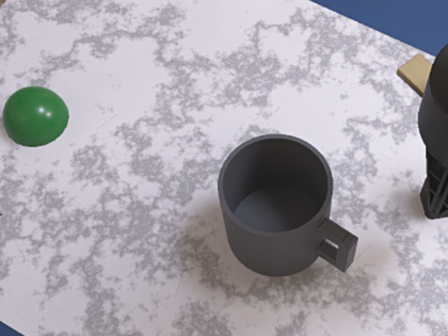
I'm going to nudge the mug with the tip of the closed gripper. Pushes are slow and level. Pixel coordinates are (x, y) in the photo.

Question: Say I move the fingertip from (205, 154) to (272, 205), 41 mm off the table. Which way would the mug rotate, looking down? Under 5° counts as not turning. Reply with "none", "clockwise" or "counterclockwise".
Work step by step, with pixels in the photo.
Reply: In the photo, it goes mostly right.
The center of mass is at (282, 216). Projected to the push's height, it's at (282, 211).
The push's line passes through the center of mass.
Pushing right, through the center of mass, slides it with almost no turn.
Answer: none
